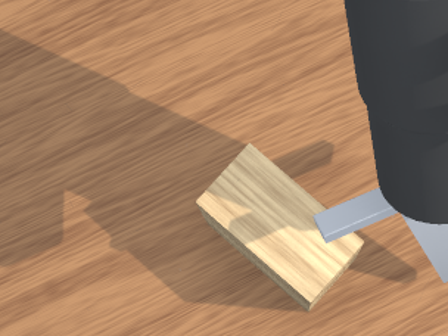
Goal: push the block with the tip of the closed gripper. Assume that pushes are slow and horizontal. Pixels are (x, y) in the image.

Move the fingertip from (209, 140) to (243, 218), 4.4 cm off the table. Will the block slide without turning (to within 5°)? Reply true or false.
false
